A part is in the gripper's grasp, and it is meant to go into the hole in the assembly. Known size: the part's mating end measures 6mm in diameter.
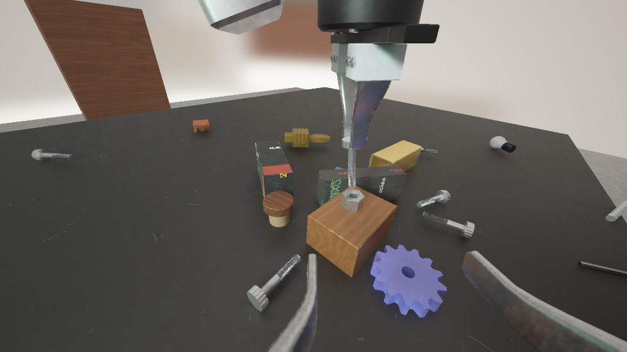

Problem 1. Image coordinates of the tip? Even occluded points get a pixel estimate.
[351, 185]
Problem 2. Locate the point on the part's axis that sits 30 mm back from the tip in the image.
[351, 152]
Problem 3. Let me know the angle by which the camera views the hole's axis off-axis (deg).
55°
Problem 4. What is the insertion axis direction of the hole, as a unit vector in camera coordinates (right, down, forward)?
[-0.06, 0.85, 0.52]
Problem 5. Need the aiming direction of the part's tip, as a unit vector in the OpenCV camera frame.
[0.08, 0.89, 0.45]
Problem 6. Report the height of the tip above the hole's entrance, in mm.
3 mm
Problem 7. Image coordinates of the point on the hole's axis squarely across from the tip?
[354, 191]
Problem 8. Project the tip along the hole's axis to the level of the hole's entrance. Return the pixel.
[351, 188]
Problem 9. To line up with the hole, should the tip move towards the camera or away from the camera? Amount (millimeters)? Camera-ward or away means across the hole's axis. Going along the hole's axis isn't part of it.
towards, 7 mm
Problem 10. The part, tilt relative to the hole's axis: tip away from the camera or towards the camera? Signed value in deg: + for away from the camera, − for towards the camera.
-2
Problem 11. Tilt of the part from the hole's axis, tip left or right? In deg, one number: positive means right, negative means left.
9
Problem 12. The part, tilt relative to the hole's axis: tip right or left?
right
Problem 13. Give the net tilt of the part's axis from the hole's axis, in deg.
9°
